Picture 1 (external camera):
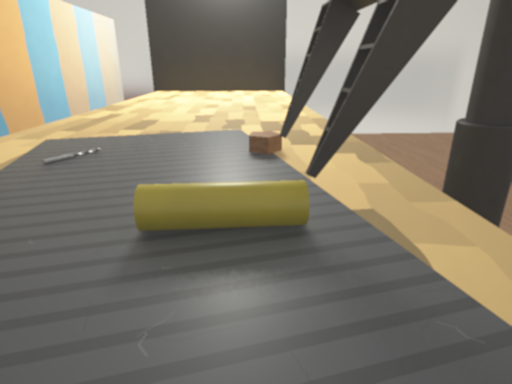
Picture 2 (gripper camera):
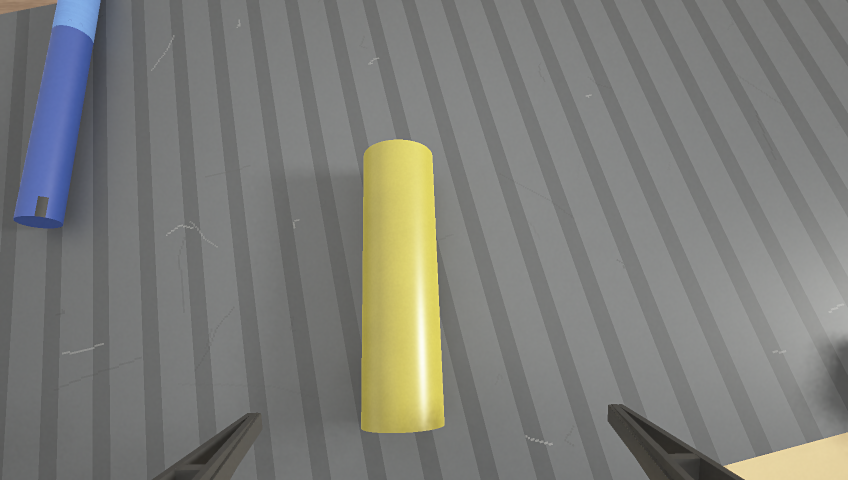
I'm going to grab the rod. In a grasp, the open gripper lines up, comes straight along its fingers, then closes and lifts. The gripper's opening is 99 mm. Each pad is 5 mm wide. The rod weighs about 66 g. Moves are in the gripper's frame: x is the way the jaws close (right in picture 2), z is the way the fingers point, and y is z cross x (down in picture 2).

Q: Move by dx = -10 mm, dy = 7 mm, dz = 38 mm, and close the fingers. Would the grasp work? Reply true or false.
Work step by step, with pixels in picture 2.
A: Open fingertips: [276, 382] and [536, 375]
Their height above the table: 9 mm
Way in: clear.
The fingers overlap it by 23 mm from their tips.
Width at the pads: 29 mm
Once gripped, the pads press on it head-on.
Weight: about 66 g
Center of mass: [400, 278]
The pads can hold that.
Answer: true

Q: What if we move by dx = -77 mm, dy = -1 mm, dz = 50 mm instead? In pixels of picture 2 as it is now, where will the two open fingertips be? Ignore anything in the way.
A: [124, 352] and [364, 346]

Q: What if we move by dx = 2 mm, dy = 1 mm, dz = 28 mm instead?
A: [299, 375] and [577, 369]

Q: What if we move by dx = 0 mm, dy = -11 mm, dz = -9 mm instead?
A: [244, 401] and [624, 392]
